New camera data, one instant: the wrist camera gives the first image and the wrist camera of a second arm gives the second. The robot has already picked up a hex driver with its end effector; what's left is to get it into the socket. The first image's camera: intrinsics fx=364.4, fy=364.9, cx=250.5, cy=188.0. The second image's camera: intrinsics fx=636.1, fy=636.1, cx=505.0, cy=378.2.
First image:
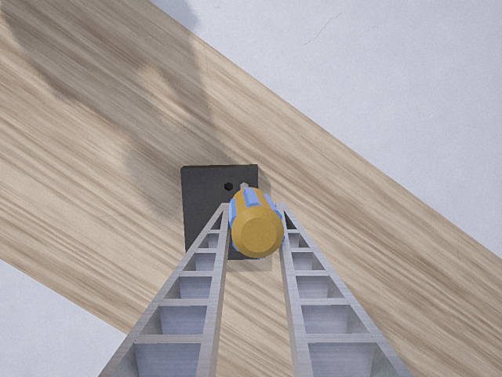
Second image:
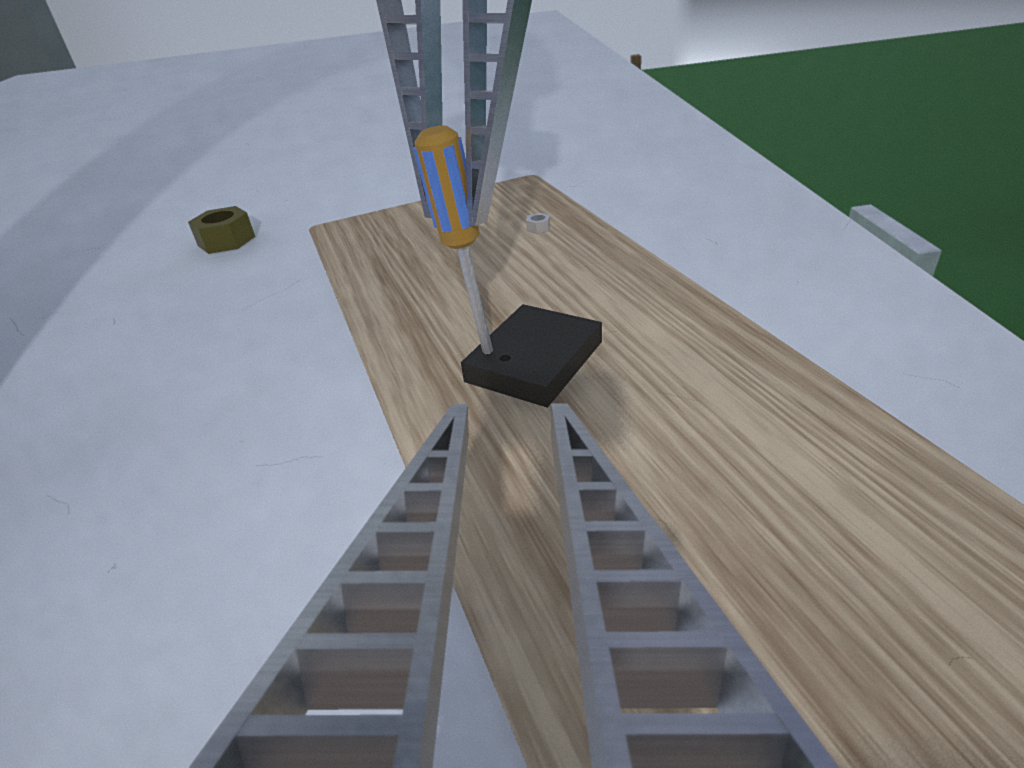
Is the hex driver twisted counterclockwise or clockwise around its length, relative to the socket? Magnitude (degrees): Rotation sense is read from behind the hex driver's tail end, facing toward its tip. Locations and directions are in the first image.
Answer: Unclear from this view: somewhere between 14° clockwise and 14° counterclockwise. A closer look or another angle would help.
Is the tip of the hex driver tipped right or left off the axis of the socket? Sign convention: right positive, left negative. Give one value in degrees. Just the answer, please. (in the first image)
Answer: -4
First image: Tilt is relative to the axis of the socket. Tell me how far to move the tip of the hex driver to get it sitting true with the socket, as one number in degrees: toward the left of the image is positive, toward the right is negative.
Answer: -4°
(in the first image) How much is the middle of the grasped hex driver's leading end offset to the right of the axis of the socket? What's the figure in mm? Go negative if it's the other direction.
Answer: 9.7
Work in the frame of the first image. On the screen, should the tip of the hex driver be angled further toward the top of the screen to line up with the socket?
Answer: Yes
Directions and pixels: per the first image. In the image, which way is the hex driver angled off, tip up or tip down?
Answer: Tip down
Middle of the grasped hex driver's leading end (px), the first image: (244, 186)
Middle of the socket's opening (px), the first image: (228, 186)
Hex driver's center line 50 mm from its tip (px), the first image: (248, 201)
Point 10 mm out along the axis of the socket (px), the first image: (227, 190)
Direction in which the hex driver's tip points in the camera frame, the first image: [-0.06, -0.15, 0.99]
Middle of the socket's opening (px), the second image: (505, 358)
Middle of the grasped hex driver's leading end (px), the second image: (487, 351)
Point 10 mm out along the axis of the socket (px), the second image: (503, 341)
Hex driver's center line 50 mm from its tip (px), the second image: (466, 262)
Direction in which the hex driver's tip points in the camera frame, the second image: [0.18, 0.78, 0.60]
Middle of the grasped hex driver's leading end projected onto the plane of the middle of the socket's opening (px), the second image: (488, 353)
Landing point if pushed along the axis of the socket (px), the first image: (244, 186)
